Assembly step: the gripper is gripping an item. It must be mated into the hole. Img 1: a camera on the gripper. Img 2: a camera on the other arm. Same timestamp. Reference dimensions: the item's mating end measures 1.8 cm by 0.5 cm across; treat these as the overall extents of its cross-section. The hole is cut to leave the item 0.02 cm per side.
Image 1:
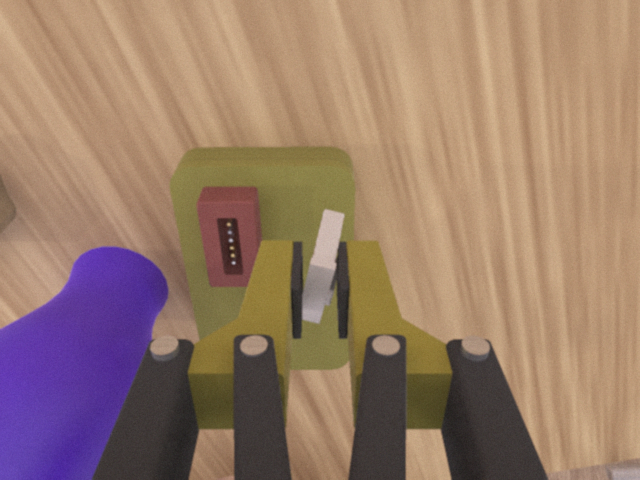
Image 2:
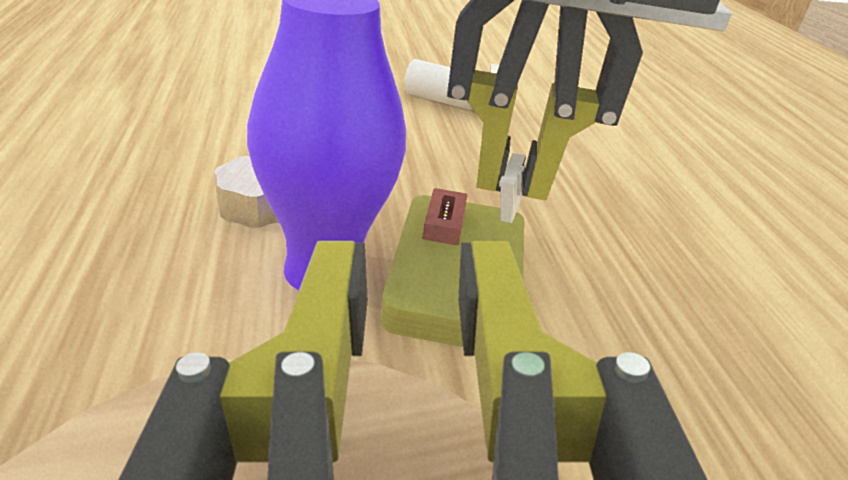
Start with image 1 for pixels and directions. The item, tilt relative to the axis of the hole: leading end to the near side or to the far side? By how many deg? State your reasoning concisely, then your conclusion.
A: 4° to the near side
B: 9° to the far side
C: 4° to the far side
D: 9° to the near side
If it were straight, the item would be seen about 34° from end-on
It's seen about 43° from end-on
Its rear end leans 43 - 34 = 9° to the far side, so its leading end points to the near side
So: D
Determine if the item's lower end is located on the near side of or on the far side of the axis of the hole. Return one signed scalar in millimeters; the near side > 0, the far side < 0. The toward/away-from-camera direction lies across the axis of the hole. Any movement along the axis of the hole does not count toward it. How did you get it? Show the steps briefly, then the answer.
Image 1: leading end at [327, 236], hole at [230, 247]
Image 2: leading end at [511, 208], hole at [447, 207]
Let g be the gap along the axis, d the offset away from image 1's camera, and s the offset to the right in image 1
s ≈ 24.5 mm
In image 1 it looks -8.5 mm out along the axis: 0.6 g + 0.79 d - 0.12 s = -8.5
In image 2 it looks 3.6 mm out along the axis: 0.85 g - 0.52 d - 0.1 s = 3.6
Solving: g = 1.9 mm, d = -8.5 mm
So: 8.5
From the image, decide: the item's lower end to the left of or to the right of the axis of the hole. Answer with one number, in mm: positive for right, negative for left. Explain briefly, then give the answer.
Leading end at [327, 236], hole at [230, 247]
Gap along the axis ≈ 1.9 mm
Pushed straight in, it lands at [327, 232]
Its miss has a component of 94.6 px right
Scale that way ≈ 3.86 px/mm
Offset = 94.6 / 3.86 = 24.5 mm
So: 24.5
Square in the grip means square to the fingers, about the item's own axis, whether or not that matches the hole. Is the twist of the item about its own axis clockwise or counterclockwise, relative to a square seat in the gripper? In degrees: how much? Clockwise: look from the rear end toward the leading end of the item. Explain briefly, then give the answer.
Across its leading end, its midline runs from [318, 234] to [337, 239]
Square in the fingers, that would run from [318, 235] to [337, 237]
So it's rolled about 10° clockwise
So: clockwise, 10°
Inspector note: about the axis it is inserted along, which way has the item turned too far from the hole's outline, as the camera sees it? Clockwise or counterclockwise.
clockwise
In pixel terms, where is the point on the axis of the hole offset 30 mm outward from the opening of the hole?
[210, 328]
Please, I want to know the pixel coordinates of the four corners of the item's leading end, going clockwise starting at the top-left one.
[324, 208], [344, 213], [330, 262], [312, 258]
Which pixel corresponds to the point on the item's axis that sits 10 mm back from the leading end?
[321, 264]
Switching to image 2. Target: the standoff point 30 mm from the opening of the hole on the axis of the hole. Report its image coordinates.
[457, 139]
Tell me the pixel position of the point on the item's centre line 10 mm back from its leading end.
[512, 188]
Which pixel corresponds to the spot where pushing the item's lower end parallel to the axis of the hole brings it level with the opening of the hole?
[510, 212]
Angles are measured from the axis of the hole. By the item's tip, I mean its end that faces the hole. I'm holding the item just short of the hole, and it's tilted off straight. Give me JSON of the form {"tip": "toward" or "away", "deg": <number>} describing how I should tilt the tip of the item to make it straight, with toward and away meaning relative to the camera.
{"tip": "toward", "deg": 9}
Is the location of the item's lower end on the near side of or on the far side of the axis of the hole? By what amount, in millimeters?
far side, 5.4 mm
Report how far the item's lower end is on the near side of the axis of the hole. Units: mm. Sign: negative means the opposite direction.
-5.4
